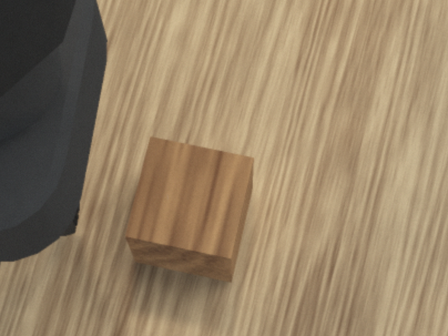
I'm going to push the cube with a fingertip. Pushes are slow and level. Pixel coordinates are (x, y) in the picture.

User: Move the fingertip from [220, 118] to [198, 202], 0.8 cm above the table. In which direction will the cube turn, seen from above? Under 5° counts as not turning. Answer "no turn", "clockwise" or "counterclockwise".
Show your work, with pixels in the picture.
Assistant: In the picture, it goes mostly down.
The center of mass is at [192, 211]. Projected to the push's height, it's at [193, 220].
The push's line passes through the center of mass.
Pushing down, through the center of mass, slides it with almost no turn.
Answer: no turn
